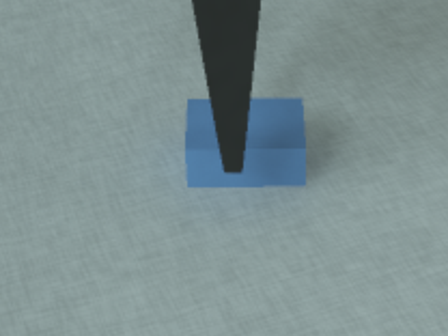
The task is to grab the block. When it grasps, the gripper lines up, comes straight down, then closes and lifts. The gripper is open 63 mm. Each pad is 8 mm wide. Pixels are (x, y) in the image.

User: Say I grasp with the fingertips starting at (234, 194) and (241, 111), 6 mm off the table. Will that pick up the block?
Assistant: Yes
